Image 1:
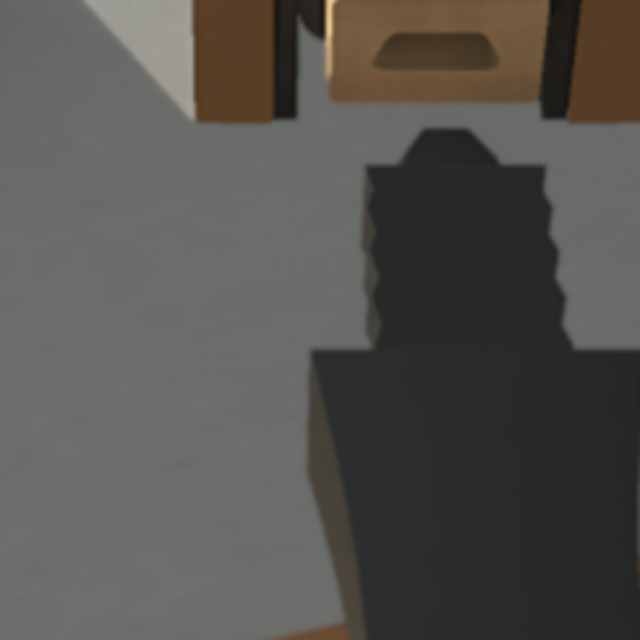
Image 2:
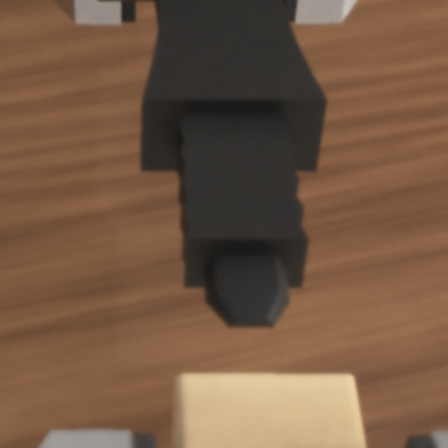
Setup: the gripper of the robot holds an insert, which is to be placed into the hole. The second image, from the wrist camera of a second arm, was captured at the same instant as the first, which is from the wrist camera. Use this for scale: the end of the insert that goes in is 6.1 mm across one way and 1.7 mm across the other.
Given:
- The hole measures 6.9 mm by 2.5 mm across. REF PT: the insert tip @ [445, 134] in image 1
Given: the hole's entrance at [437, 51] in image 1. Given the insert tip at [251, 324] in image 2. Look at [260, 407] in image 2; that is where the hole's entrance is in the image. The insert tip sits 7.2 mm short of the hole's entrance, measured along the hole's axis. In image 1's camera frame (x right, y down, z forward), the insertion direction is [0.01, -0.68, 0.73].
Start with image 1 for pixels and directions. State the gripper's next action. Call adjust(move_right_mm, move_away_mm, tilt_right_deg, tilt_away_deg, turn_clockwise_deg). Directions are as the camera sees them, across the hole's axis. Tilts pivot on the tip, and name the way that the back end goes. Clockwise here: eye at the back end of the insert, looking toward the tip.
adjust(0.0, 0.0, 0, 0, 0)
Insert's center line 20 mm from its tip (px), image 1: [472, 412]
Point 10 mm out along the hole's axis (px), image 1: [448, 169]
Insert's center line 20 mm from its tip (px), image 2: [231, 136]
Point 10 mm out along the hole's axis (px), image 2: [248, 293]
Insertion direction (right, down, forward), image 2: [-0.01, 0.67, -0.74]
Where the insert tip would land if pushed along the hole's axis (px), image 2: [260, 407]
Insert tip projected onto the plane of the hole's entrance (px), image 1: [437, 51]
